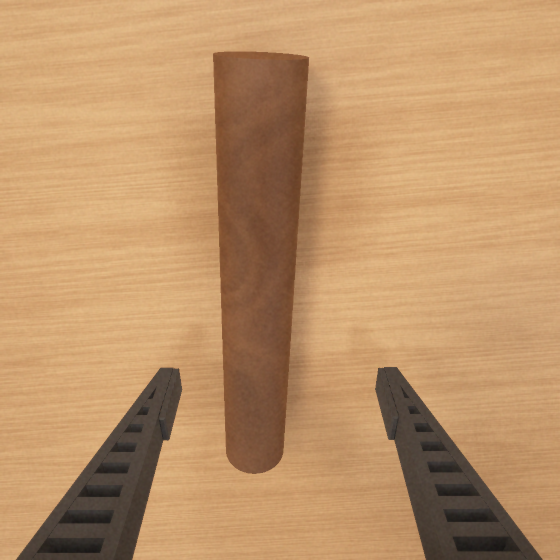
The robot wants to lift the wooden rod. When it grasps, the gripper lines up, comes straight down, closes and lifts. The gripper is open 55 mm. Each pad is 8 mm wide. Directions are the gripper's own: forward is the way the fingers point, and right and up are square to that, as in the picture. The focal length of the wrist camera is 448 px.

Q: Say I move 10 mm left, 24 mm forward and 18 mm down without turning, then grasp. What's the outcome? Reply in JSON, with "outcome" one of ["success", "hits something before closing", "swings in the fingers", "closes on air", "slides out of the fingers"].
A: {"outcome": "closes on air"}

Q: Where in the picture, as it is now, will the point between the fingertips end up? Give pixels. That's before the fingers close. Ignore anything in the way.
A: [251, 367]

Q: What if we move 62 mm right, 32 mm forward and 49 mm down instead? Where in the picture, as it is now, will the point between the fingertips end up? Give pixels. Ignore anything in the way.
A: [434, 414]

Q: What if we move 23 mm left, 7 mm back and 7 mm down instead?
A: [196, 415]

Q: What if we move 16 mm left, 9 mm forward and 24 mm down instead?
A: [229, 414]

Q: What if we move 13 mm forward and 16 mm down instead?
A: [278, 388]

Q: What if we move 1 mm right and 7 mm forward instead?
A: [282, 362]

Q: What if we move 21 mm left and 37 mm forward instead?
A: [219, 306]

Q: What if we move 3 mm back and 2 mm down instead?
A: [278, 391]

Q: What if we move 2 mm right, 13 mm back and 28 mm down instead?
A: [285, 481]
